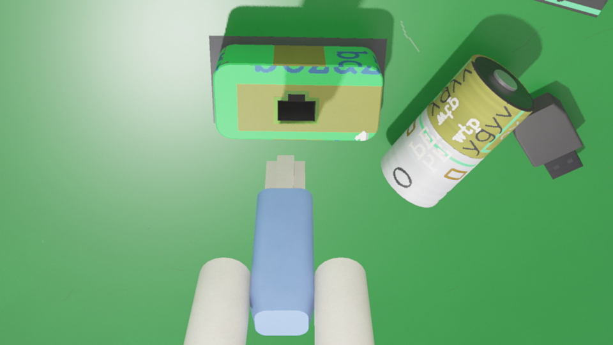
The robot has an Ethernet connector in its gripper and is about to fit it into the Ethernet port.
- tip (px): x=286, y=168
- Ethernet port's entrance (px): x=296, y=110
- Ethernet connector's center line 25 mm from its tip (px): x=284, y=228
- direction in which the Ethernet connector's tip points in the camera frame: [-0.01, -0.66, 0.75]
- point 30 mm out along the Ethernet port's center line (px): x=297, y=156
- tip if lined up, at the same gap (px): x=296, y=130
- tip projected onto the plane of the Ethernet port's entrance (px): x=286, y=147

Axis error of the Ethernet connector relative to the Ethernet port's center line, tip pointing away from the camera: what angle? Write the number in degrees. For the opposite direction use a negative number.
-11

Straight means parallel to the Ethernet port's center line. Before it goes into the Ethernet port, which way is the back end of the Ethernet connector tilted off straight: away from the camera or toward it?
The back end is tilted 11° away from the camera.

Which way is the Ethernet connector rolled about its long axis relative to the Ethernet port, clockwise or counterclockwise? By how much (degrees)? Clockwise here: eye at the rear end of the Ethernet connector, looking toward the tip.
2° counterclockwise

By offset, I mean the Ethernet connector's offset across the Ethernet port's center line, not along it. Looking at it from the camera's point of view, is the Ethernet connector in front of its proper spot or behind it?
behind

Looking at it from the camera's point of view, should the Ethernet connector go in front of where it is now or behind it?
front

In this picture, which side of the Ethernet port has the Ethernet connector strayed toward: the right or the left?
It has strayed toward the left.
